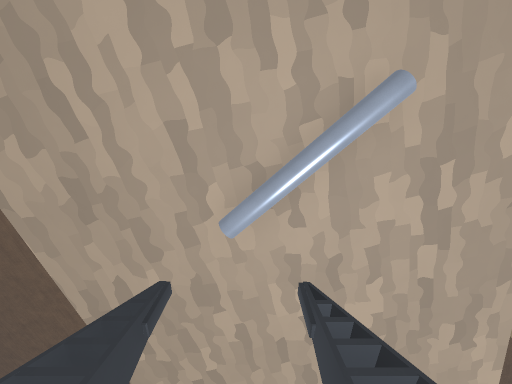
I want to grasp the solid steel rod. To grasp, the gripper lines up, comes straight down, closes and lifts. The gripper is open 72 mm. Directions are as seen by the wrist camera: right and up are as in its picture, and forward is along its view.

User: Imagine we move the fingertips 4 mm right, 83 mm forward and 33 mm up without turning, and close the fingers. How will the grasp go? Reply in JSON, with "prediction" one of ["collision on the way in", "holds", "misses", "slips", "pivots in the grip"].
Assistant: {"prediction": "slips"}

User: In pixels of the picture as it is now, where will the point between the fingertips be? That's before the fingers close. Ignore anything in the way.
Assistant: (248, 213)

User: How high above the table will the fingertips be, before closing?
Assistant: 17 mm

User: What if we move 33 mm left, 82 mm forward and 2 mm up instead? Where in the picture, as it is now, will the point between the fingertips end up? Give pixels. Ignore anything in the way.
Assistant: (211, 243)

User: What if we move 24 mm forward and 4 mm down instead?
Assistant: (238, 275)

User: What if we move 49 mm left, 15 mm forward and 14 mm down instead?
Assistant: (163, 296)

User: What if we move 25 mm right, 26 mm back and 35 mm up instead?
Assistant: (286, 236)

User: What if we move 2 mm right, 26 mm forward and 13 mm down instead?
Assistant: (242, 285)

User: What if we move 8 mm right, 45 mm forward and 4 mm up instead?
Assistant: (251, 253)

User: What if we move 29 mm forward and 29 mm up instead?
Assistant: (239, 226)

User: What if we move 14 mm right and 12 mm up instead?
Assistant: (260, 267)
